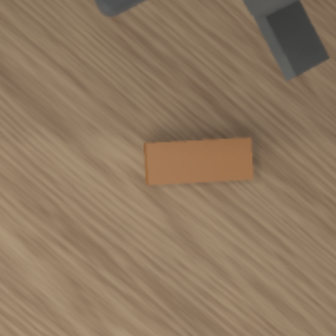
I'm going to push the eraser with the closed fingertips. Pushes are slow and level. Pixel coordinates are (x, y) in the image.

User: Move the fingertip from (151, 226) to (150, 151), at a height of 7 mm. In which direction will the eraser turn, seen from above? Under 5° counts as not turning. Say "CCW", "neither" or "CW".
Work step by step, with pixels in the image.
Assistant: In the image, it goes mostly up.
The center of mass is at (198, 161).
The push's line passes left of the center of mass.
Pushing up, left of the center of mass, turns it clockwise.
Answer: CW
